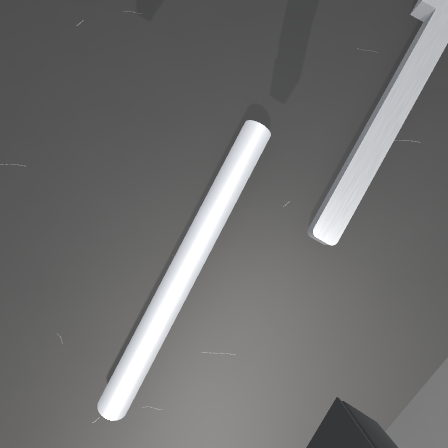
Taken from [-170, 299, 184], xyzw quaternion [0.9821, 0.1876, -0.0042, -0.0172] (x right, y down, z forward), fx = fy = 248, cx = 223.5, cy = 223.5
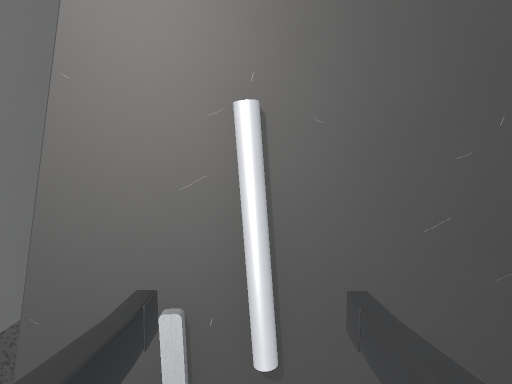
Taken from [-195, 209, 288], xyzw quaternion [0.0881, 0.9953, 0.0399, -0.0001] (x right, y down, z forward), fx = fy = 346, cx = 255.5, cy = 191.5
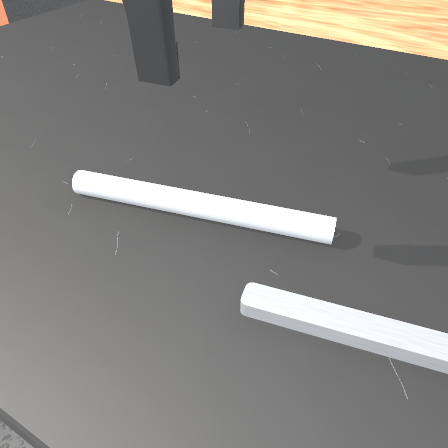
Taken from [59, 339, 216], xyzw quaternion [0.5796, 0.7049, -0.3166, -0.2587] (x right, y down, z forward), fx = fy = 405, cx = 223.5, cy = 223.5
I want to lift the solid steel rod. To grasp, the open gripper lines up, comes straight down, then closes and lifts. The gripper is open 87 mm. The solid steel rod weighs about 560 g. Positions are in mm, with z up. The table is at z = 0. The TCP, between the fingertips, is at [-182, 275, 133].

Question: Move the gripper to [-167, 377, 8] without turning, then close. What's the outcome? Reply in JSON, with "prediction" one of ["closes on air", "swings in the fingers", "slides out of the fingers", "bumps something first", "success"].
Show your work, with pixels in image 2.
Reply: Open fingertips: [204, 365] and [307, 366]
Their height above the table: 8 mm
Way in: clear.
The fingers overlap it by 12 mm from their tips.
Width at the pads: 21 mm
Once gripped, the pads press on it head-on.
Weight: about 560 g
Center of mass: [256, 237], 107 mm horizontally from the middle of where it's gripped
That's more twist than the pads can resist.
Answer: {"prediction": "swings in the fingers"}

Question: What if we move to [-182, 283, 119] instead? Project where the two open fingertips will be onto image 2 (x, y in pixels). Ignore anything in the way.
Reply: [168, 312] and [340, 312]

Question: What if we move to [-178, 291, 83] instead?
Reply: [178, 300] and [320, 301]

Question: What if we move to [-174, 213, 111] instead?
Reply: [129, 177] and [298, 179]

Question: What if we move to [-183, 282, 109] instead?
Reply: [175, 302] and [337, 302]

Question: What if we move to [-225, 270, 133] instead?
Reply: [247, 282] and [436, 283]

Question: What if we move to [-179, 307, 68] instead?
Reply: [189, 315] and [322, 315]

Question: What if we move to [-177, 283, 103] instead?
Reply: [167, 301] and [325, 302]

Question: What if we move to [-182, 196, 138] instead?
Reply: [118, 138] and [320, 139]
